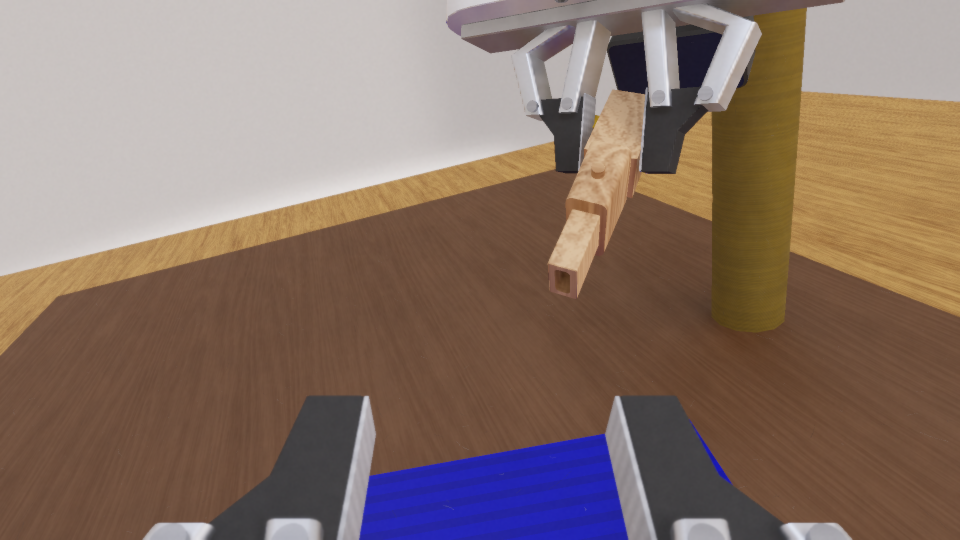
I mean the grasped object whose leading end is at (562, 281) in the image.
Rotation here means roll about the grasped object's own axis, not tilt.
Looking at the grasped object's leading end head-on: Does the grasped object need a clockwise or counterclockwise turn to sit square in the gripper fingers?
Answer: counterclockwise
